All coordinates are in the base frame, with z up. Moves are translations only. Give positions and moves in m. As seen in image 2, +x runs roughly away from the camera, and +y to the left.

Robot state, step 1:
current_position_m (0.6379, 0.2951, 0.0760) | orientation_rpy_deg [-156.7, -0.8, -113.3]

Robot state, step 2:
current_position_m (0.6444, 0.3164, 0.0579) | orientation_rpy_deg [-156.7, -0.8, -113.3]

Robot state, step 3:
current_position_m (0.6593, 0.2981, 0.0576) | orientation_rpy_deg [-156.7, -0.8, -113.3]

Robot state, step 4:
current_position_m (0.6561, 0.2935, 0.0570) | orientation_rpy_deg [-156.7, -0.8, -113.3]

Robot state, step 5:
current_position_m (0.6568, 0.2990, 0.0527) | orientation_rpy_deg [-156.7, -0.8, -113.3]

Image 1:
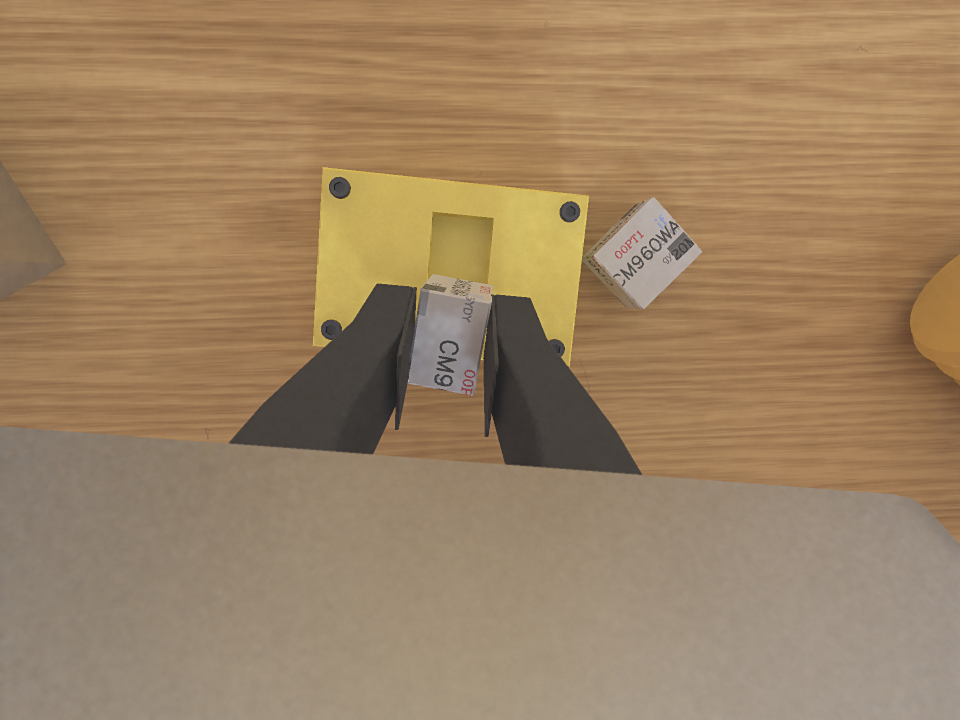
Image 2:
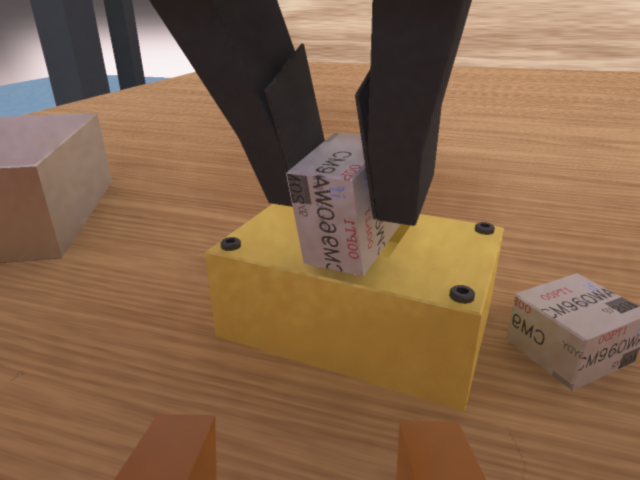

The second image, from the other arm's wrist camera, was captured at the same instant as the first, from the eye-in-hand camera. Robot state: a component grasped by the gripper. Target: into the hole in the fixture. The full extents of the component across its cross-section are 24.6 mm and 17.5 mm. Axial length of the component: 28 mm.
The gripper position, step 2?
(0.6444, 0.3164, 0.0579)
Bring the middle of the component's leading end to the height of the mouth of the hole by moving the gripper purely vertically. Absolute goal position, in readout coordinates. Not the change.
(0.6568, 0.2990, 0.0479)
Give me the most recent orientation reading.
[-156.7, -0.8, -113.3]
